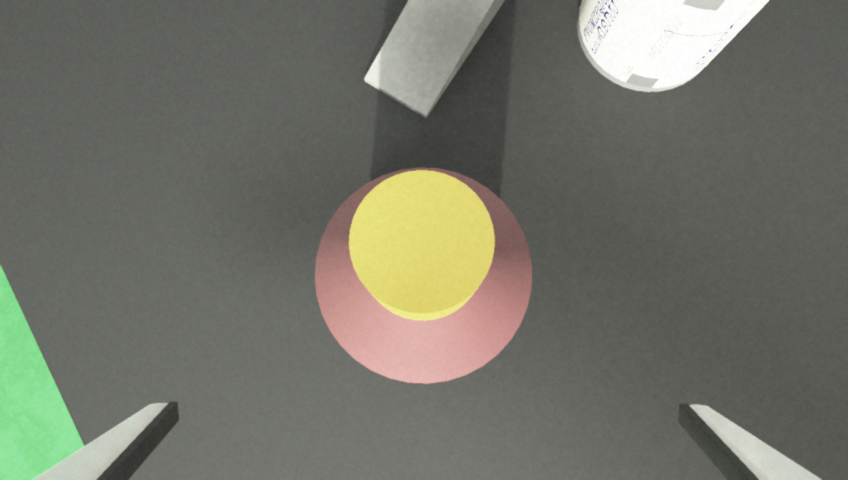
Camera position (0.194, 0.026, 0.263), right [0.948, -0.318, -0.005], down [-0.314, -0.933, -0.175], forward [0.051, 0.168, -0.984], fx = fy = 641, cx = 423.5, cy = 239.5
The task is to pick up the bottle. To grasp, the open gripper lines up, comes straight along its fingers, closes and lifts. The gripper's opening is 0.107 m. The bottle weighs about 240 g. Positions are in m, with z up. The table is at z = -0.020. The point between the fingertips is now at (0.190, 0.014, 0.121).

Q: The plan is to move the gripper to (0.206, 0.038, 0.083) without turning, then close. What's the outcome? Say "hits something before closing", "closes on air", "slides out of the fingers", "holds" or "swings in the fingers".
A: holds

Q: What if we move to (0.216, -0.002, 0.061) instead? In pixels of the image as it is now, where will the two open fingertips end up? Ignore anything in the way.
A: (350, 417) and (701, 418)
